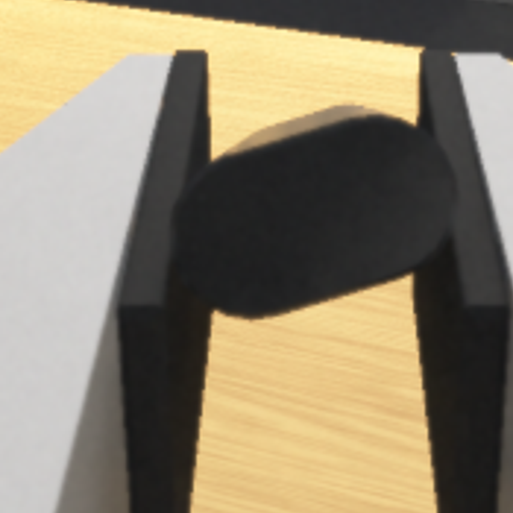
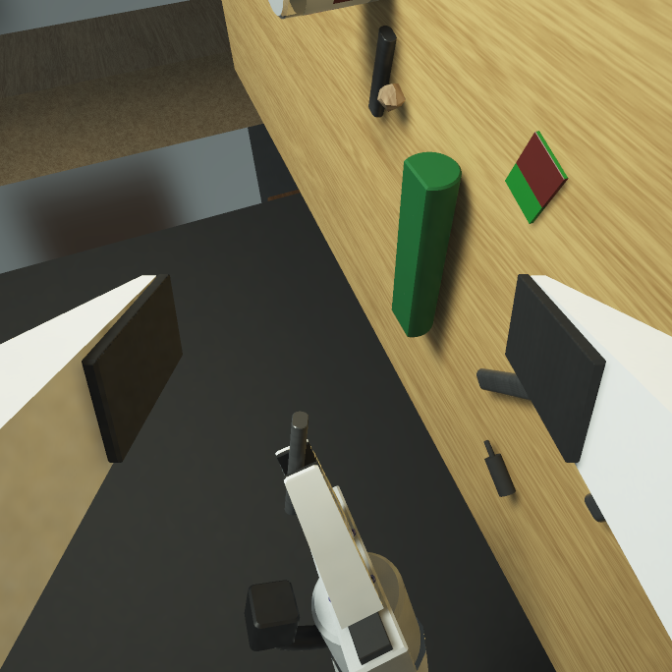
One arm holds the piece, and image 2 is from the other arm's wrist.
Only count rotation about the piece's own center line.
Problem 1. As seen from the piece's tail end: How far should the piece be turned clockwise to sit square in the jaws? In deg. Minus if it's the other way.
17
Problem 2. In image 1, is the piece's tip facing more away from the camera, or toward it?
away
